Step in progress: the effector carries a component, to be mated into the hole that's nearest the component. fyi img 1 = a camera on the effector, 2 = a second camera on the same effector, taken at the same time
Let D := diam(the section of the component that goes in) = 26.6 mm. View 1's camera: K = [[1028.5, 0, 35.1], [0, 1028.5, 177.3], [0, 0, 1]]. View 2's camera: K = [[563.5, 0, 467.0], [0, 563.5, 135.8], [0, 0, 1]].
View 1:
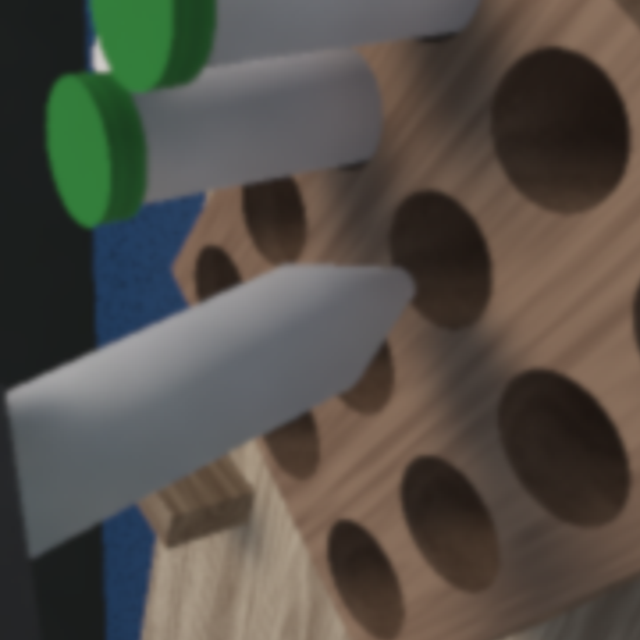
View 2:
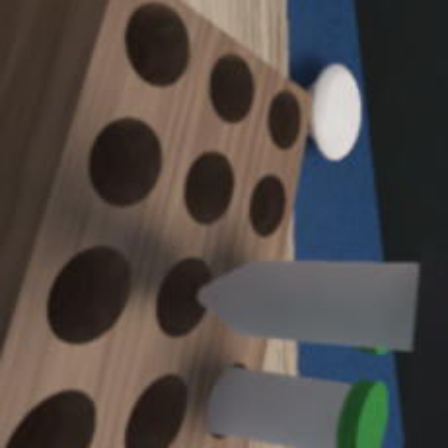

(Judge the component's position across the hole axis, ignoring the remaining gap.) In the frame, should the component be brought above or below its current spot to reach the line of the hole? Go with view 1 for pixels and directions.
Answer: Above
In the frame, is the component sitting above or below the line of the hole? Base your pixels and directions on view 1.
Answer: Below
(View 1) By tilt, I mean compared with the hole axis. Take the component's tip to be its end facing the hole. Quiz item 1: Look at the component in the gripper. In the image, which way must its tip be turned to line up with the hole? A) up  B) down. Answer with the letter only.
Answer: B
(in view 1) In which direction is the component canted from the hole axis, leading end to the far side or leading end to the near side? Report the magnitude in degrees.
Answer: 1° to the far side
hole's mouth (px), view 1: [438, 259]
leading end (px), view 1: [402, 283]
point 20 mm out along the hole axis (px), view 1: [359, 278]
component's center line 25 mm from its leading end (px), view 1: [309, 329]
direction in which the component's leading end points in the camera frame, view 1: [0.87, -0.32, 0.38]
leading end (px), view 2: [205, 295]
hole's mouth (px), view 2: [185, 296]
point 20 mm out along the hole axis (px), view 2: [231, 302]
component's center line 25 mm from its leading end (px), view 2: [257, 297]
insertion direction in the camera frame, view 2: [-0.97, -0.04, 0.24]
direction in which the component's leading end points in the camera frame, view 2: [-0.93, 0.06, 0.37]
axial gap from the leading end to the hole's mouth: 10 mm
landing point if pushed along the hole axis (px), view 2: [182, 292]
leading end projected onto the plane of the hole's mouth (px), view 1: [440, 273]
